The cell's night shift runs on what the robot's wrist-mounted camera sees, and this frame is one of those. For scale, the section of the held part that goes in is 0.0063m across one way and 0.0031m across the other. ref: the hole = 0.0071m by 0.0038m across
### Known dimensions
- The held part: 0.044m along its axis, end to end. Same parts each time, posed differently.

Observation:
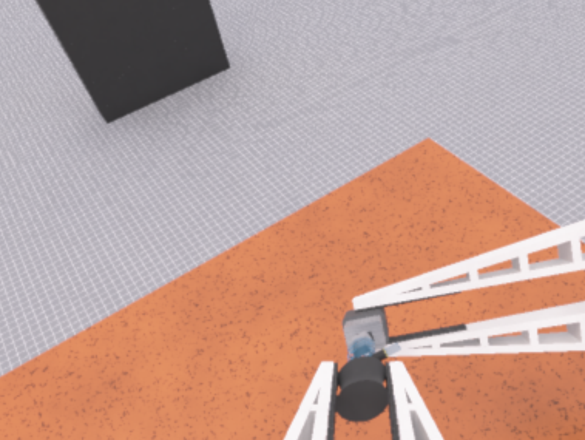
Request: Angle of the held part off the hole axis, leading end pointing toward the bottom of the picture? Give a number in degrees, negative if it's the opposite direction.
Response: -10
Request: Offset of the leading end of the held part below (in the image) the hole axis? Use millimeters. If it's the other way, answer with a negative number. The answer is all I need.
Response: -1
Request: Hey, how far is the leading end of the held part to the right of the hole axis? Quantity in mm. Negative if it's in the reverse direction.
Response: -1
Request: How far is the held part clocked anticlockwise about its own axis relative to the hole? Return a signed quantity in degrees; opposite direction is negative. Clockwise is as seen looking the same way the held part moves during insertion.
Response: 17

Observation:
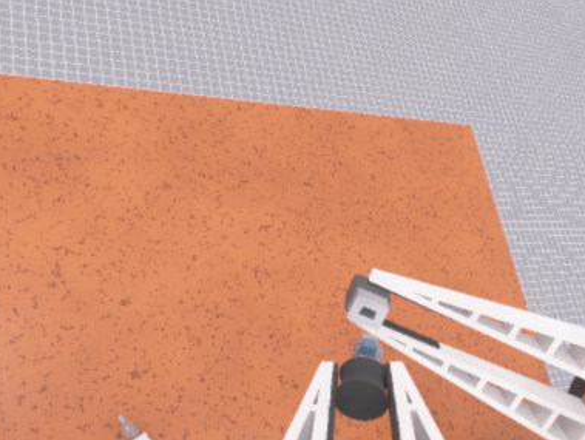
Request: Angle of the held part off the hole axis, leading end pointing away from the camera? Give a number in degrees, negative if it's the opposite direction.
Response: 1
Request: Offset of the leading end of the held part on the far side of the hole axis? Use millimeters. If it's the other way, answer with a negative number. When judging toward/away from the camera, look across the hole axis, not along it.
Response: 2
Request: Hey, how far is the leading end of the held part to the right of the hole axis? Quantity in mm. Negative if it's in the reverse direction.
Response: 0
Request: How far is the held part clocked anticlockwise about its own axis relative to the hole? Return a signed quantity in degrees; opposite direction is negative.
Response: 12

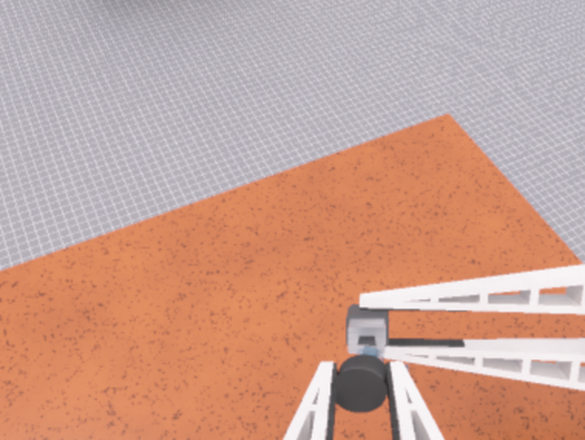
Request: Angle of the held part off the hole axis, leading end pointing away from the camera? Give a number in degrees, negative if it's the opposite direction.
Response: 7
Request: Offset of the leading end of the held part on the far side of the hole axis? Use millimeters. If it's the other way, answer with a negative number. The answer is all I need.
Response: 2
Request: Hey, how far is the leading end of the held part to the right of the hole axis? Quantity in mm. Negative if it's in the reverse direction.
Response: 2
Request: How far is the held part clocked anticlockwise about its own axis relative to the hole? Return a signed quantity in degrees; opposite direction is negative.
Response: 0

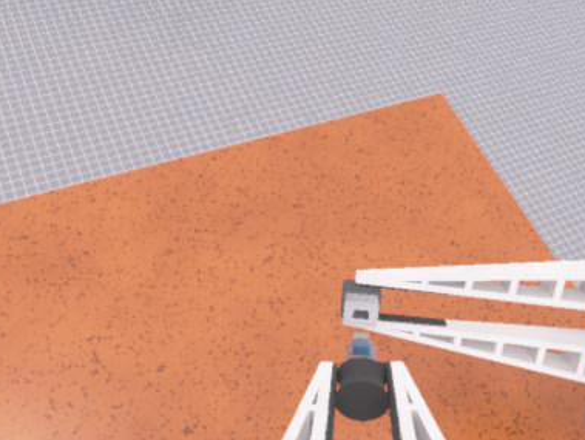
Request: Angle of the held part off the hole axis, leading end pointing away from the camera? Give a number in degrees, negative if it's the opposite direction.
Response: 0
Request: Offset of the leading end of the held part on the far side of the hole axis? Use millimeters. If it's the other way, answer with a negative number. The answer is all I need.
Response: 0
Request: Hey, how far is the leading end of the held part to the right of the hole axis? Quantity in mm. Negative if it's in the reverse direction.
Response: 0
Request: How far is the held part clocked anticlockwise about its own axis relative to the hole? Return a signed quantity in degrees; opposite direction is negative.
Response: 0

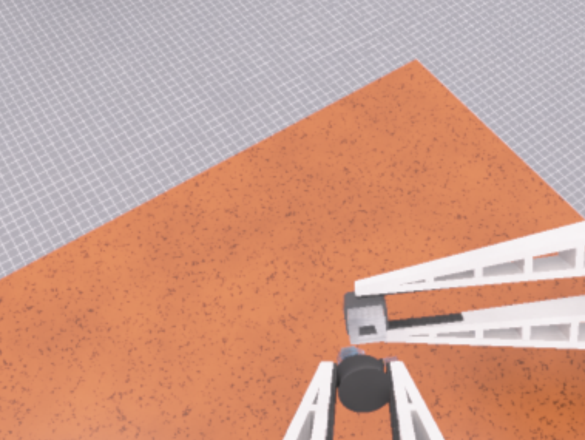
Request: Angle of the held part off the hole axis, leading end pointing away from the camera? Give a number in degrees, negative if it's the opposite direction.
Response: 13
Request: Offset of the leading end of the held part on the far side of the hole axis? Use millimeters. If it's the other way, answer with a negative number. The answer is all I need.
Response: 5
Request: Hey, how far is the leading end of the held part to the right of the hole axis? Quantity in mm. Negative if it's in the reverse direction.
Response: -7
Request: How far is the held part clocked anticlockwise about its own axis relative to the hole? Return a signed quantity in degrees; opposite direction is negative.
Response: 0

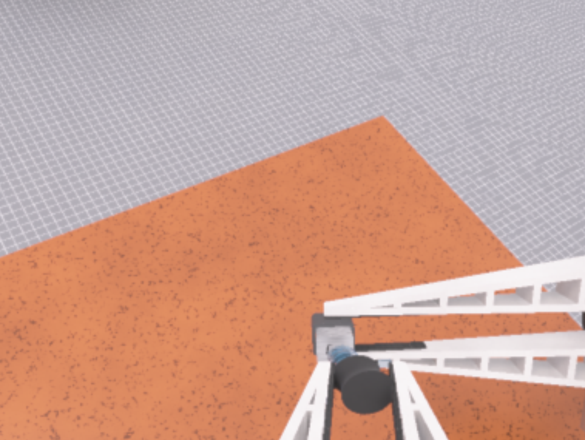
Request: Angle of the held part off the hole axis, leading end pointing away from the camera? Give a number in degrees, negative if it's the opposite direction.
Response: 4
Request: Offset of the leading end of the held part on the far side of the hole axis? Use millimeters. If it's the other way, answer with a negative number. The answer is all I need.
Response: -2
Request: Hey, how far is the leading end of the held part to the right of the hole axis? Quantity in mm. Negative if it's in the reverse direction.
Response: 0
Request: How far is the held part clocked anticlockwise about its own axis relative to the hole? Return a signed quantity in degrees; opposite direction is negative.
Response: 0

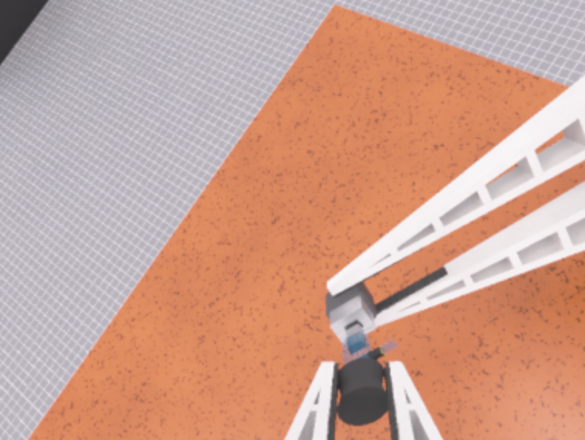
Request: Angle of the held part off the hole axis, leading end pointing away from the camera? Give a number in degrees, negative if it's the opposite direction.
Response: 0
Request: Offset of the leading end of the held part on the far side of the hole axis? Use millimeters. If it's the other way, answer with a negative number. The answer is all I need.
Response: 0
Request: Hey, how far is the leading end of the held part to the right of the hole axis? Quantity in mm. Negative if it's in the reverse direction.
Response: 0
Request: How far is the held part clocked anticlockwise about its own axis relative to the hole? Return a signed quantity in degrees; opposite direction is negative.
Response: 0

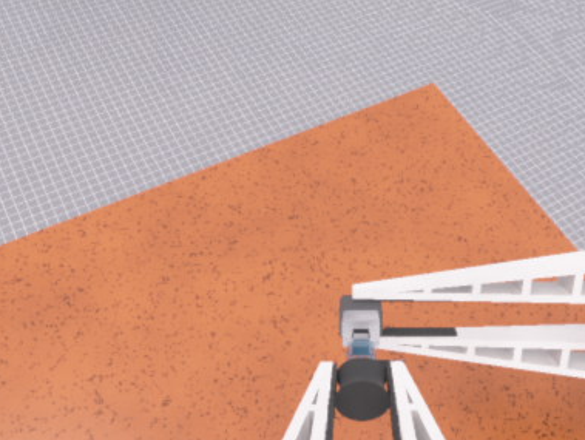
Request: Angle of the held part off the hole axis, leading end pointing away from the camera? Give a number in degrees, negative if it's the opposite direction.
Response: 0
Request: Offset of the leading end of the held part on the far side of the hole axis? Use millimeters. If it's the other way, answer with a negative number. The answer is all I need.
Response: 0
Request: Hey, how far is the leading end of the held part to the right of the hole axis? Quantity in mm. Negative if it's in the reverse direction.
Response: 0
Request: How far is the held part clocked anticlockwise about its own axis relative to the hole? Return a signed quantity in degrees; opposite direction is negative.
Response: 0
